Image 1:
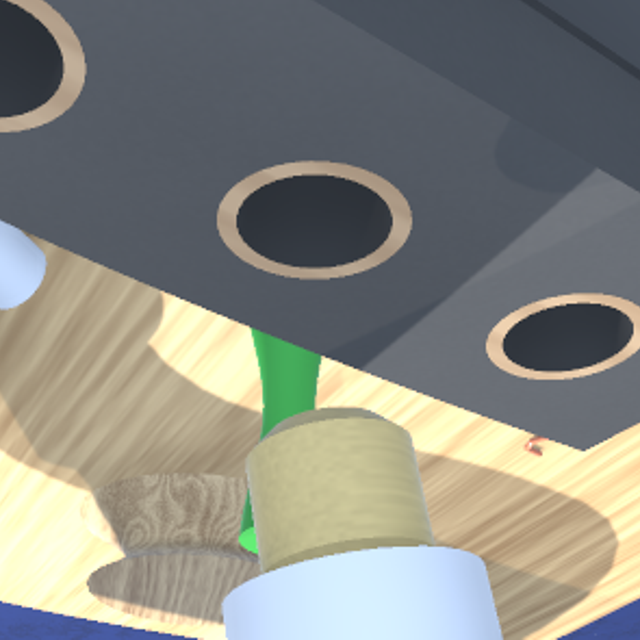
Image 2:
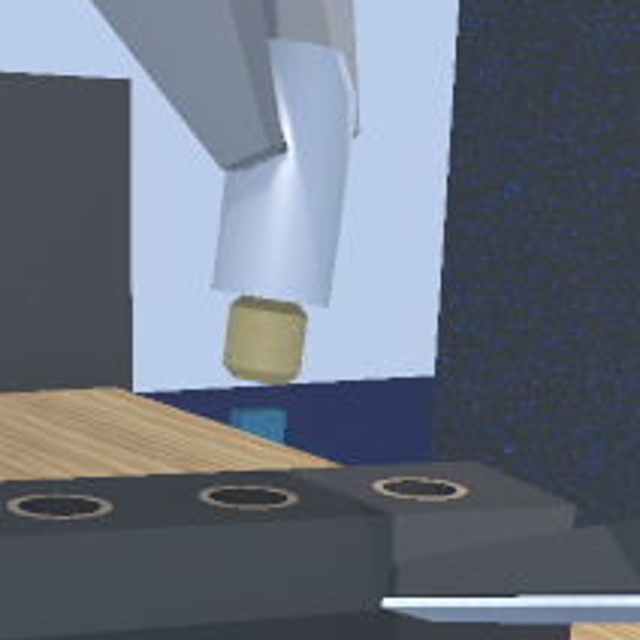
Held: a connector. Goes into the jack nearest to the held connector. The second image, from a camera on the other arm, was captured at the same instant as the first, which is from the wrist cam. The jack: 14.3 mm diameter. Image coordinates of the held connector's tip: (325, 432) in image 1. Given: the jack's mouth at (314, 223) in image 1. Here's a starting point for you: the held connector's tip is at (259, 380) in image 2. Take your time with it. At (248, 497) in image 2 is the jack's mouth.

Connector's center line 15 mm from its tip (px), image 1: (356, 604)
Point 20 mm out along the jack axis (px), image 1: (316, 418)
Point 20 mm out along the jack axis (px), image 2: (251, 383)
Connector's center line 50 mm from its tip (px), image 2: (299, 75)
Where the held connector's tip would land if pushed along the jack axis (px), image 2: (256, 497)
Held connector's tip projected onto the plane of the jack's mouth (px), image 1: (322, 232)
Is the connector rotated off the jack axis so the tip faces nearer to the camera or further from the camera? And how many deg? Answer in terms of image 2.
Nearer, 5 degrees
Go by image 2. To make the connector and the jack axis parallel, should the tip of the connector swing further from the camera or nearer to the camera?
Further
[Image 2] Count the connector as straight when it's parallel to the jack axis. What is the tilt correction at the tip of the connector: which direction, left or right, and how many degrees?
Right, 6°
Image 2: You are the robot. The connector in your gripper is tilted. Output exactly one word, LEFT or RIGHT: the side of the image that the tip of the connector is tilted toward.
LEFT
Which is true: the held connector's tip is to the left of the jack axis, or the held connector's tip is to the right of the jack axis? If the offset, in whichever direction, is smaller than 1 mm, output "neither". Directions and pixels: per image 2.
Right
